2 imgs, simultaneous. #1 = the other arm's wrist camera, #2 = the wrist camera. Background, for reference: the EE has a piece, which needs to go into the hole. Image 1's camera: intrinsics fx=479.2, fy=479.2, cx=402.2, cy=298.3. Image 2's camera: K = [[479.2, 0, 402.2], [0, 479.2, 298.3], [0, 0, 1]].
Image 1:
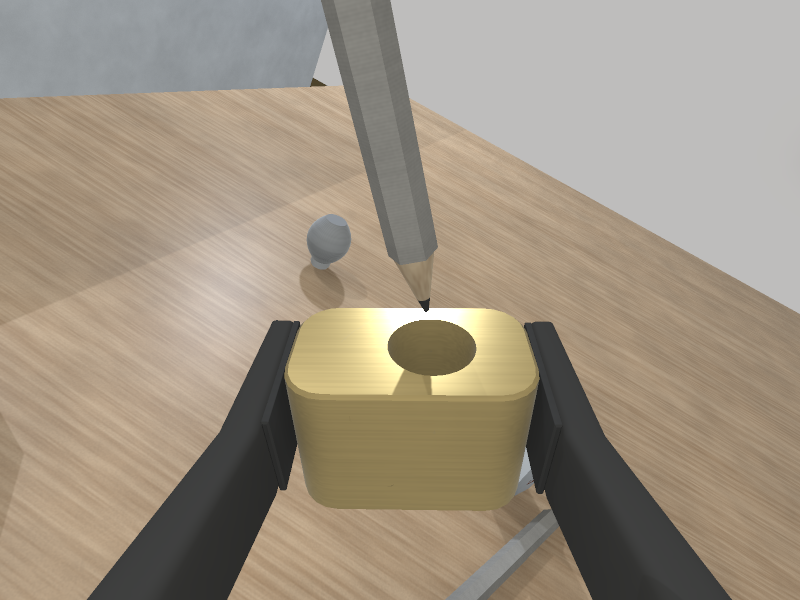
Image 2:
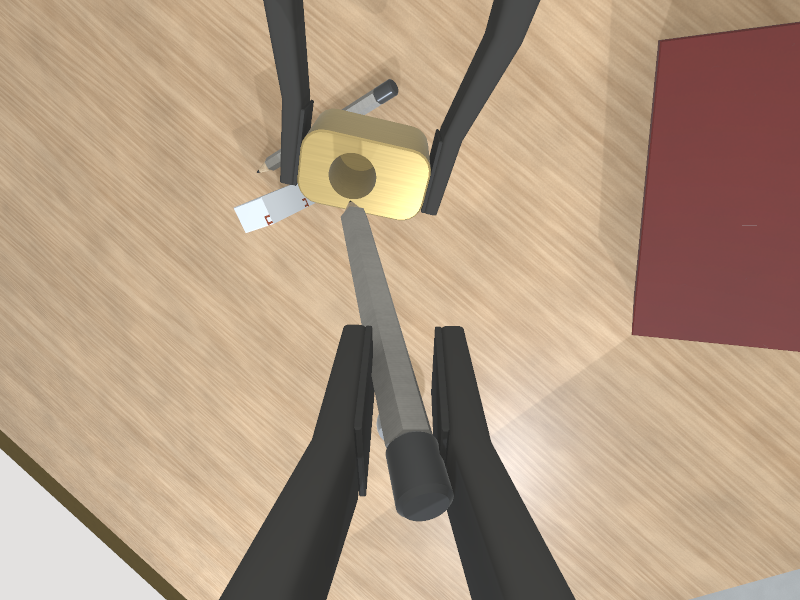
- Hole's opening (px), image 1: [431, 345]
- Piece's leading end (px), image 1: [426, 310]
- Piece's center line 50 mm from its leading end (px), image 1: [368, 55]
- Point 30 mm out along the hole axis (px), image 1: [436, 204]
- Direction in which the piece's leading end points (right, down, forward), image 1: [0.21, 0.80, 0.56]
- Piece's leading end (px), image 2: [350, 201]
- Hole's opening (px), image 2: [352, 176]
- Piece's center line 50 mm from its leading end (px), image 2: [367, 269]
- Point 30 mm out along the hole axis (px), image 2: [343, 209]
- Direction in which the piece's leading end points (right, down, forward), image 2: [-0.19, -0.56, 0.81]
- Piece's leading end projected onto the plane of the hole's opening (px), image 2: [351, 199]
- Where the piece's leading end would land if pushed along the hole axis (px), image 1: [426, 318]
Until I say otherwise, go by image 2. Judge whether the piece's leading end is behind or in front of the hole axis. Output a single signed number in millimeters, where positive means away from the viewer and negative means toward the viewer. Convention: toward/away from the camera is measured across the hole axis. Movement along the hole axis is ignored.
9
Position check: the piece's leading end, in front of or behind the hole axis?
Behind
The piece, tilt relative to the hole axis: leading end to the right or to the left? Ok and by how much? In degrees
Left, 11.3°
